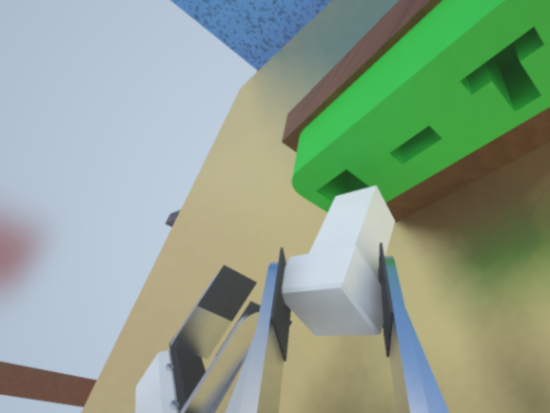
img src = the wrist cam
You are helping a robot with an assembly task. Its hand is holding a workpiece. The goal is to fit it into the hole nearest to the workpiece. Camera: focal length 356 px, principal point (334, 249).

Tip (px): (365, 208)
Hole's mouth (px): (346, 191)
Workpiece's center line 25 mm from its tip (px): (349, 252)
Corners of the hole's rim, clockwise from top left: (315, 191), (346, 169), (377, 192), (346, 211)
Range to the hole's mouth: 16.1 cm
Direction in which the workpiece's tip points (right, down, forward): [0.29, -0.71, 0.64]
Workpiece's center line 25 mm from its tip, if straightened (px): (364, 260)
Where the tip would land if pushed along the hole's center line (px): (365, 182)

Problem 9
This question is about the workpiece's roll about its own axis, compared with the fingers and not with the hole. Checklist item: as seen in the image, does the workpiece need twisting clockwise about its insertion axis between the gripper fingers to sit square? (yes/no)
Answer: Yes

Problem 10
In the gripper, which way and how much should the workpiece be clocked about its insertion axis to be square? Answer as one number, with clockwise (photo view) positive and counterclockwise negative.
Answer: 27°

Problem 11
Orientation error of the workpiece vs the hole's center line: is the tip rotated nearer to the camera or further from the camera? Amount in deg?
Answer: 9 degrees further

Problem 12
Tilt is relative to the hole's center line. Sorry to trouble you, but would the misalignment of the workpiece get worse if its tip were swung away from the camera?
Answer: Yes

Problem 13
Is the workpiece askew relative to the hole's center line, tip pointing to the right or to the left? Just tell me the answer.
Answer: Right

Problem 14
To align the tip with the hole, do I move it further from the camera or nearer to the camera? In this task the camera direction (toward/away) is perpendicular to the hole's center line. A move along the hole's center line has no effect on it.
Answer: Further

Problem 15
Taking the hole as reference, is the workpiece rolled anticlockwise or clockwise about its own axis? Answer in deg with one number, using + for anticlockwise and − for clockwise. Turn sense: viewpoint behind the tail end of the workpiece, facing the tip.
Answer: -16
